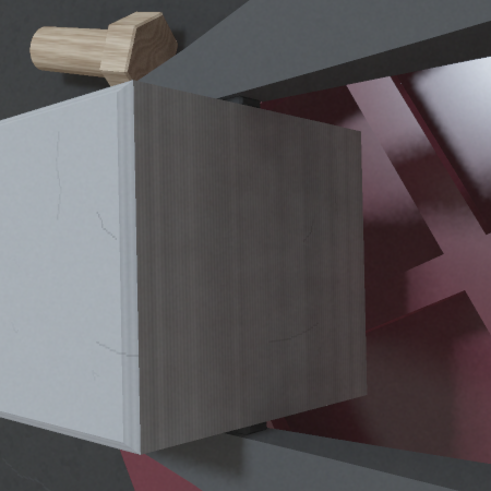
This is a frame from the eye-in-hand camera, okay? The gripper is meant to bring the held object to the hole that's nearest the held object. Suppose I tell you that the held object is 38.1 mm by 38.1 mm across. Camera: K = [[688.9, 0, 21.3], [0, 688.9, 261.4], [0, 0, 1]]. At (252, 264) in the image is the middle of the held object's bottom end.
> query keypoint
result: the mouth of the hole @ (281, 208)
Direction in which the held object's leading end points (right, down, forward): [0.79, -0.01, 0.62]

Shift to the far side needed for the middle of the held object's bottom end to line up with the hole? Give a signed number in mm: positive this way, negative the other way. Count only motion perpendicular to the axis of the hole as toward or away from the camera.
1.3

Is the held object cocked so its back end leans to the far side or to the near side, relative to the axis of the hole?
Far side
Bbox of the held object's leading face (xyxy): [167, 141, 362, 384]

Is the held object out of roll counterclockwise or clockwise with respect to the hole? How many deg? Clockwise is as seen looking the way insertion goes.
26° clockwise
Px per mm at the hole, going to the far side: 5.4
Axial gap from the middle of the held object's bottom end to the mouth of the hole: 11.7 mm
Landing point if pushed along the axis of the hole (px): (283, 264)
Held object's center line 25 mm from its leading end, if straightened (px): (168, 265)

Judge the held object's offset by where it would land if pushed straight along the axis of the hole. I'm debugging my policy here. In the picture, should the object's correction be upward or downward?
Upward

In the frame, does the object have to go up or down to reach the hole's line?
It has to go up in the frame.

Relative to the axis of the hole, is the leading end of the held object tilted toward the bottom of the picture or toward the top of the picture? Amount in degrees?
1° up
